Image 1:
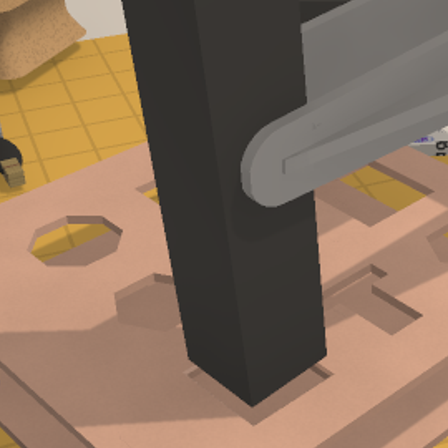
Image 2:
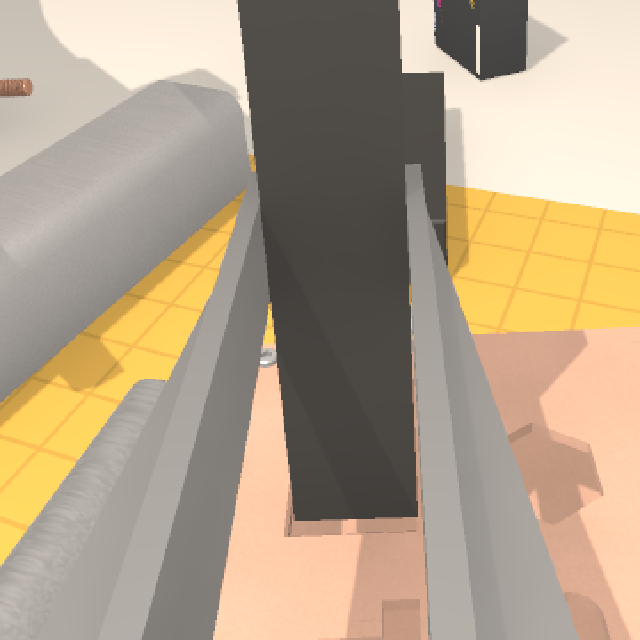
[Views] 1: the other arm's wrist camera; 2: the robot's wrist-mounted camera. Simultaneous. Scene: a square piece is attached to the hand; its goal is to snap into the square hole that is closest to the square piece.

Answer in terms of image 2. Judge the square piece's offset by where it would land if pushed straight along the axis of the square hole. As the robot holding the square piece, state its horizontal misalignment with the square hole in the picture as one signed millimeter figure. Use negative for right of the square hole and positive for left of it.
-1.2 mm
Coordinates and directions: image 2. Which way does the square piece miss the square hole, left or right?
right
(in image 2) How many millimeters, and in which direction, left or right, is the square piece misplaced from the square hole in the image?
1.2 mm, right
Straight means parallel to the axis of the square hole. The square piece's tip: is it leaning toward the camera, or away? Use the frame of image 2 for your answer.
toward
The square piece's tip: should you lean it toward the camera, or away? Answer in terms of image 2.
away
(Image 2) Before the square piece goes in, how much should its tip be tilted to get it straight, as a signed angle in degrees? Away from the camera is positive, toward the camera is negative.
+4°
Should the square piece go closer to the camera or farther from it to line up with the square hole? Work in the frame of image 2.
Farther
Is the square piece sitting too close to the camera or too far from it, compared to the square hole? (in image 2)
Too close
